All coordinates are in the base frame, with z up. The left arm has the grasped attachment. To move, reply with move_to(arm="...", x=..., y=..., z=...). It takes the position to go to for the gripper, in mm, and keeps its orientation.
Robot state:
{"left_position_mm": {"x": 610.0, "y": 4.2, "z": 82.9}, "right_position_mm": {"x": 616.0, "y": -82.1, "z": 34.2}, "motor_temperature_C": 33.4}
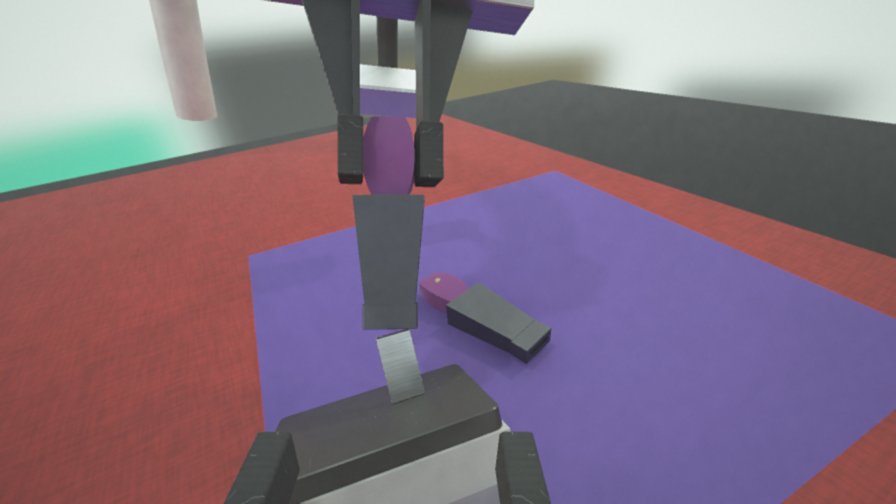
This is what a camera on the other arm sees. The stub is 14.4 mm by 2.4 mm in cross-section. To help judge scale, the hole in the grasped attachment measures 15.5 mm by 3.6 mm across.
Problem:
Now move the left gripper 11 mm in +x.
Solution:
move_to(arm="left", x=621.0, y=4.2, z=82.9)
